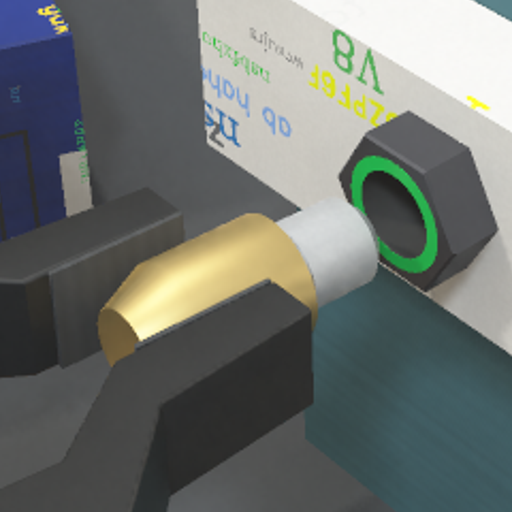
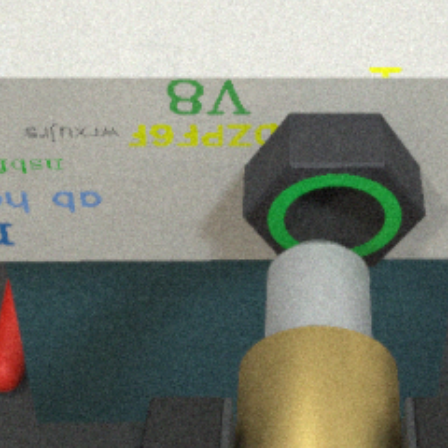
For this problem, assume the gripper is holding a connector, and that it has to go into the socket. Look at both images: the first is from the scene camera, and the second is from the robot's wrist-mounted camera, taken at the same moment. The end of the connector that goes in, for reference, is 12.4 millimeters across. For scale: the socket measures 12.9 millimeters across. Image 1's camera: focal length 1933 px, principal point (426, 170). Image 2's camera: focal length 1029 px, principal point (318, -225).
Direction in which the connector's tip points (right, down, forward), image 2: [0.00, -0.48, 0.88]
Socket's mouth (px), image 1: (393, 214)
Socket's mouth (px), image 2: (334, 219)
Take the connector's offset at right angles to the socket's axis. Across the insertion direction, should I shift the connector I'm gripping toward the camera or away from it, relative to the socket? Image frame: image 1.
I should shift it toward the camera.
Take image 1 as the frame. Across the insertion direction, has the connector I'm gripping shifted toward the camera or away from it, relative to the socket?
It has shifted away from the camera.
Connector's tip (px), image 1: (358, 235)
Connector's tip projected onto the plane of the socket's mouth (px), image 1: (383, 221)
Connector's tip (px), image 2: (318, 262)
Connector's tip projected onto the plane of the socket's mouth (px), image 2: (317, 230)
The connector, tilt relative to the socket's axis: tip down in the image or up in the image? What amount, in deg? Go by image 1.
2° down
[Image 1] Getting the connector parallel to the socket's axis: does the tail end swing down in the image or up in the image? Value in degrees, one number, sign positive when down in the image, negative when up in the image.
2
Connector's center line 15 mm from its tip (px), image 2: (318, 383)
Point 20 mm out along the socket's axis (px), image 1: (277, 279)
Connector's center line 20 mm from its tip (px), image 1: (237, 295)
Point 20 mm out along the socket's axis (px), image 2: (342, 378)
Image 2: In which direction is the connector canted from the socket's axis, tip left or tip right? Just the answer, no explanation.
Right
